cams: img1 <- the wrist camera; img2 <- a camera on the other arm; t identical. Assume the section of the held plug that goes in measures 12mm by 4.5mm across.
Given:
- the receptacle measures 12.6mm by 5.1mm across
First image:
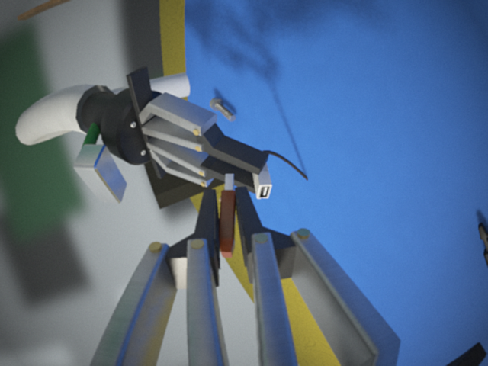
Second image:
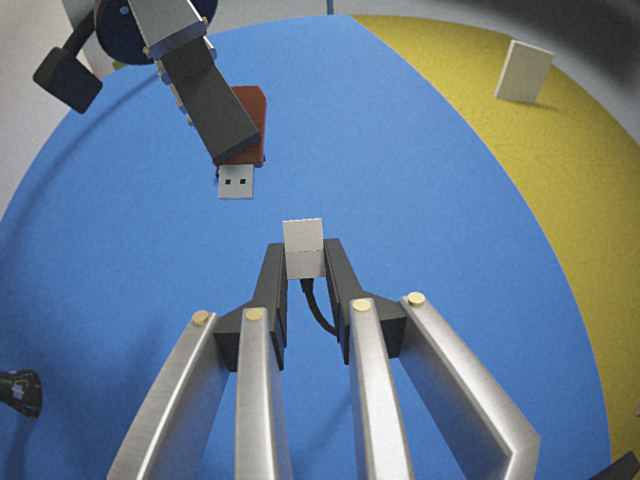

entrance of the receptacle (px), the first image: (264, 192)
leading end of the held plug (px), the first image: (229, 179)
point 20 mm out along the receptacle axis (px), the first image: (269, 217)
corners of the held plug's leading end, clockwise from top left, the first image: (225, 173), (233, 173), (234, 185), (226, 185)
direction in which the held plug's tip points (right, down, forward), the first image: [0.00, -0.85, 0.53]
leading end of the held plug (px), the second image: (236, 199)
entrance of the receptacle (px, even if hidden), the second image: (301, 221)
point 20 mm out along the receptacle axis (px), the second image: (298, 177)
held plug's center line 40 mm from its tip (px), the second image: (244, 97)
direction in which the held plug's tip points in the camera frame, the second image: [-0.01, 1.00, 0.00]
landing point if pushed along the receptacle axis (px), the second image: (236, 213)
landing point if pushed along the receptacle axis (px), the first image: (229, 172)
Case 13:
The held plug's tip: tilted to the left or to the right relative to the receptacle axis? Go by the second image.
left
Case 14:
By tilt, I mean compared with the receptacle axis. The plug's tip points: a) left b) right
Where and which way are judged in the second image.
a
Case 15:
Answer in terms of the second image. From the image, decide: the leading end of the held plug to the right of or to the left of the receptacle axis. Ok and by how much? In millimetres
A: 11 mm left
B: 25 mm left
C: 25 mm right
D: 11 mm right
B
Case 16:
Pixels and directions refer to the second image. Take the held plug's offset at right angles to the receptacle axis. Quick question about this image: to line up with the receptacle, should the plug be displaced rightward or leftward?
It should be displaced rightward.
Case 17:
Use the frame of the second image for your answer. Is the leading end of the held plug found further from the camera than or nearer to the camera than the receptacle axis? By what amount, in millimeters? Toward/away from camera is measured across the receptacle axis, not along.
nearer, 22 mm
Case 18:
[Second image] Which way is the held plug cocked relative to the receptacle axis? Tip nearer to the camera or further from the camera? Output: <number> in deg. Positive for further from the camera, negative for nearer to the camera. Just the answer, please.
6.8
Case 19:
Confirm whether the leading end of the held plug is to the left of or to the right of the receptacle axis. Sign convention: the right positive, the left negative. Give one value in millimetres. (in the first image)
-20
